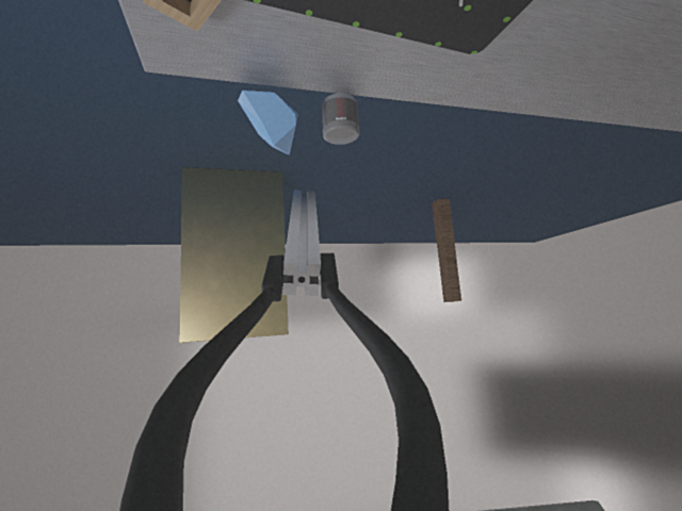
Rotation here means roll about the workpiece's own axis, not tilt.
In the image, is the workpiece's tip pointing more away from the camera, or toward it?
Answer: Away
